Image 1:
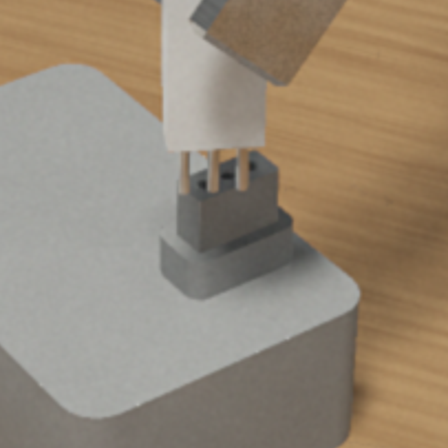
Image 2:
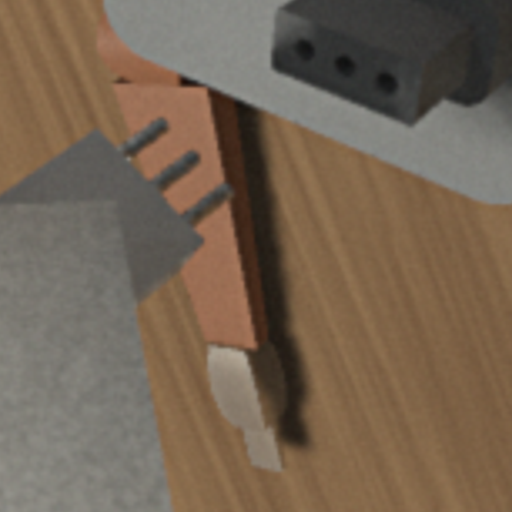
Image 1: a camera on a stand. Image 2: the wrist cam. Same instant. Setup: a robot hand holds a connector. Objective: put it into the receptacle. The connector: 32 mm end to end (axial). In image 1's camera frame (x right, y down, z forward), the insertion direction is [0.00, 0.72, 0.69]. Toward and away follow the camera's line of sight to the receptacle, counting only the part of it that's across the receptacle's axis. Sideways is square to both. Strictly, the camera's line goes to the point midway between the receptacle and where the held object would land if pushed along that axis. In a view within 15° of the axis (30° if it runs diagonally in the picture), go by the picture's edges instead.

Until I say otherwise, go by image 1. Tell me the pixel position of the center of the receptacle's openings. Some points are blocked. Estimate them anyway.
(227, 174)

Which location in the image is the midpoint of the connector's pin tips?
(213, 189)

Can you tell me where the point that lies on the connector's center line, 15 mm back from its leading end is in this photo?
(214, 80)

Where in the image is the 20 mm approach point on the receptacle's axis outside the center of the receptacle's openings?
(230, 34)

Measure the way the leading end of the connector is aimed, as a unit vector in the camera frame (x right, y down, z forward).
[0.00, 0.72, 0.69]

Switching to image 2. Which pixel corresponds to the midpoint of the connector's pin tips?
(194, 157)

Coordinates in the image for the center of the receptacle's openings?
(343, 67)

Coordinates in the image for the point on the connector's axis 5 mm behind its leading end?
(155, 186)

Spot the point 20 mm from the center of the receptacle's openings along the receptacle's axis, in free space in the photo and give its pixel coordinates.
(187, 188)

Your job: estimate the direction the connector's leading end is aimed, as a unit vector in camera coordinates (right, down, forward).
[0.63, -0.39, 0.67]

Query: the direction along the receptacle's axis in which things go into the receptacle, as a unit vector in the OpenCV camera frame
[0.63, -0.39, 0.67]

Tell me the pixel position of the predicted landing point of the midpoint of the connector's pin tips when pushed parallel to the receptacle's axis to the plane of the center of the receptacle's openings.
(239, 123)

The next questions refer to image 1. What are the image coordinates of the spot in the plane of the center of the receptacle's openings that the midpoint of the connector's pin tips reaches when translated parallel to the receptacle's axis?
(212, 232)

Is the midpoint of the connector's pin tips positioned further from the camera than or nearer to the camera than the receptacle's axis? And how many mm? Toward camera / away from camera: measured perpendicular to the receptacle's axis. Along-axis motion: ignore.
nearer, 12.0 mm

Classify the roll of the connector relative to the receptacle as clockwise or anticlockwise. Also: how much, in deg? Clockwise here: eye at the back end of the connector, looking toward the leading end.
clockwise, 28.1 deg

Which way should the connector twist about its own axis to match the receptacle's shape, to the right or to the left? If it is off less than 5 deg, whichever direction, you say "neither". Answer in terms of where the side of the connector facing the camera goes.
right

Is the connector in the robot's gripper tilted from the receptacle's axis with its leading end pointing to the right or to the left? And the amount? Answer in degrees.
0.0 deg
